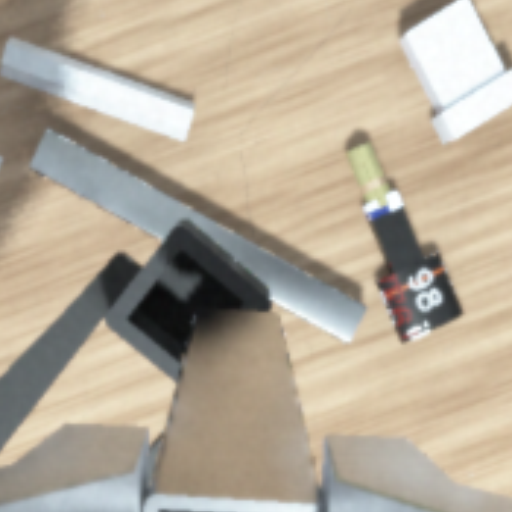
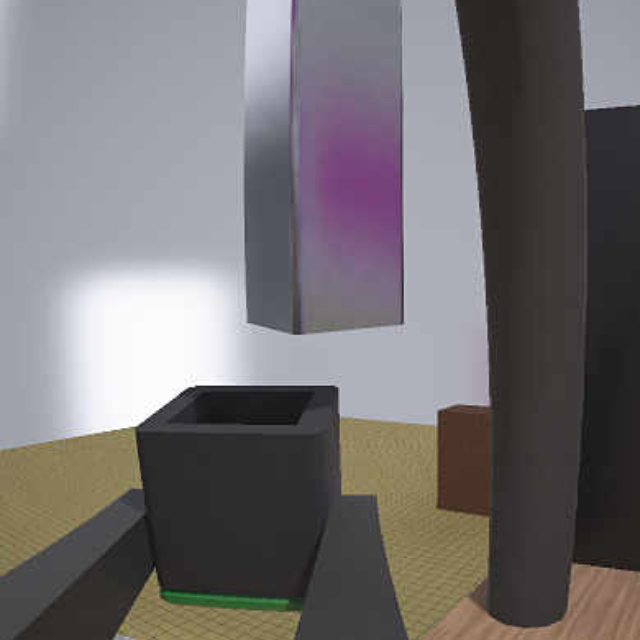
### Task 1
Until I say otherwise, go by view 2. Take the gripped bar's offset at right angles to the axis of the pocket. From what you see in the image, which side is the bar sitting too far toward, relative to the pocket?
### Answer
The right
